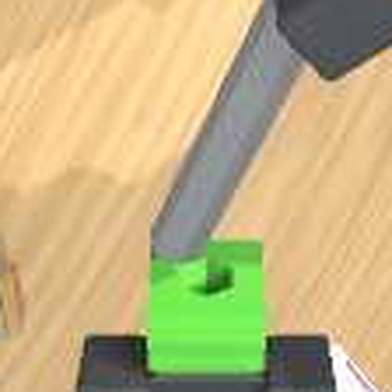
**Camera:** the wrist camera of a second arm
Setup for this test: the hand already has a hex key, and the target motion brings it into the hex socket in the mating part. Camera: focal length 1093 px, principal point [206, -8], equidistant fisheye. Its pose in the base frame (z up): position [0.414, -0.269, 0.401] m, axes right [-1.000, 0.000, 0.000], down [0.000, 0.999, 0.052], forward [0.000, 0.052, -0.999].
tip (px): [173, 246]
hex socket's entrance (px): [206, 277]
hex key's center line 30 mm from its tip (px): [257, 83]
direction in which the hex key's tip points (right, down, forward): [-0.35, 0.78, 0.52]
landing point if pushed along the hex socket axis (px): [174, 279]
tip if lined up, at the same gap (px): [206, 244]
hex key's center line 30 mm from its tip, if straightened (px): [169, 49]
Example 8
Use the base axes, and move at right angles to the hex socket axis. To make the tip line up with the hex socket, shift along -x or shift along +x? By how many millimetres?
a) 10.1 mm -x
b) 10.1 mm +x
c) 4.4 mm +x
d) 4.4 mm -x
d
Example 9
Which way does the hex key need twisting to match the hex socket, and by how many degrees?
Clockwise, 10°
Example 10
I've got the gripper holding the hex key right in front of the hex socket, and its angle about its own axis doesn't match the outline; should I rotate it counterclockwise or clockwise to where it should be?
Rotate it 10° clockwise.
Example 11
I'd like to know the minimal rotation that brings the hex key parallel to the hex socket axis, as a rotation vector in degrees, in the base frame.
[9, 7, 19]
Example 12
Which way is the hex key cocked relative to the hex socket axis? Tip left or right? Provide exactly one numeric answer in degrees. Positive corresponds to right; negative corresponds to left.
-20
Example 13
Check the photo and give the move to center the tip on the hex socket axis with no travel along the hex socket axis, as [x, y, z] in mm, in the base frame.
[-4.4, -0.2, -0.4]
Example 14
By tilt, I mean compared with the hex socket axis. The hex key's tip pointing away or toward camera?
away
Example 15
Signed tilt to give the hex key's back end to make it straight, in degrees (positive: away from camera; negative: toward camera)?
+10°
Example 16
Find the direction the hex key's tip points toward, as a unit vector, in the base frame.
[0.35, 0.81, -0.47]
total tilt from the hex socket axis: 22°
